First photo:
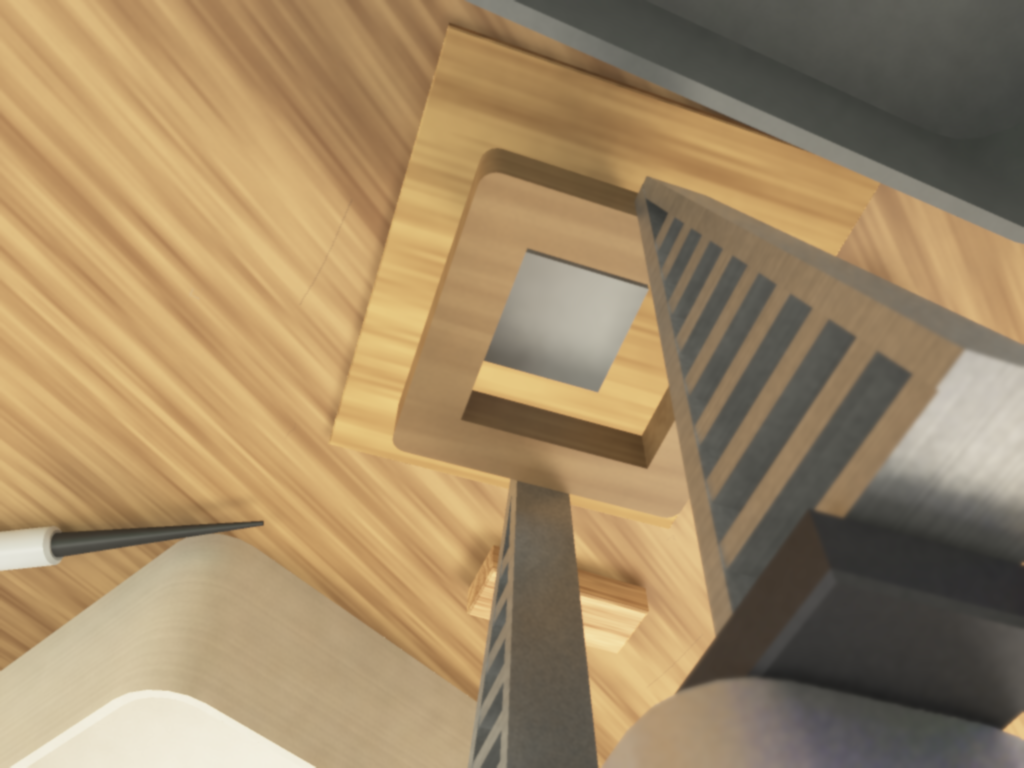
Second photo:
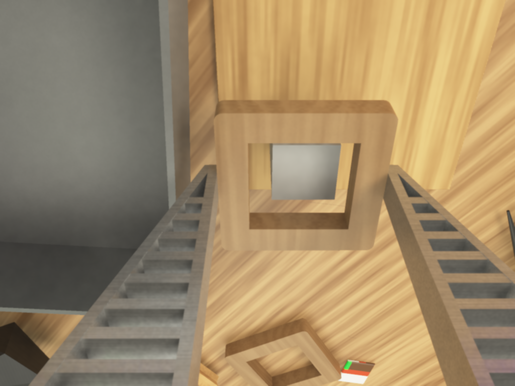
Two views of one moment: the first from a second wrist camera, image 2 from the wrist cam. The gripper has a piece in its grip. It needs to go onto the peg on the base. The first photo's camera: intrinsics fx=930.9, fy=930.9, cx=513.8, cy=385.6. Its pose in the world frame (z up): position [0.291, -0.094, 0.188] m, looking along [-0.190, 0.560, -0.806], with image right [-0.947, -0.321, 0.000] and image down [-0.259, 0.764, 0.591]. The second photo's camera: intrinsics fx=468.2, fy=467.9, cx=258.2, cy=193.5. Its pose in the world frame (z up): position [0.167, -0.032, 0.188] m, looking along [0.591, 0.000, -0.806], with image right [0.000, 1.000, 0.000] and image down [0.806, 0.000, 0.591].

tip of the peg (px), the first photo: (561, 325)
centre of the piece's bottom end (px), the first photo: (588, 336)
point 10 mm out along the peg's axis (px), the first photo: (563, 358)
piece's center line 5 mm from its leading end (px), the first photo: (590, 353)
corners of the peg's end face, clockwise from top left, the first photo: (519, 250), (648, 289), (598, 392), (478, 359)
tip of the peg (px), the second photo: (305, 173)
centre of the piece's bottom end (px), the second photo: (299, 173)
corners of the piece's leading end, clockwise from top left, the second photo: (215, 99), (392, 99), (367, 233), (223, 233)
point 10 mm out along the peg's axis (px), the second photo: (307, 190)
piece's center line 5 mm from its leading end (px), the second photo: (300, 181)
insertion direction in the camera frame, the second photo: [0.00, -0.59, 0.81]
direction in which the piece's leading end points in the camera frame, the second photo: [0.00, -0.59, 0.81]
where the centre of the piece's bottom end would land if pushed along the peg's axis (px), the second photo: (298, 164)
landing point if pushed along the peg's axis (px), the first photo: (586, 319)
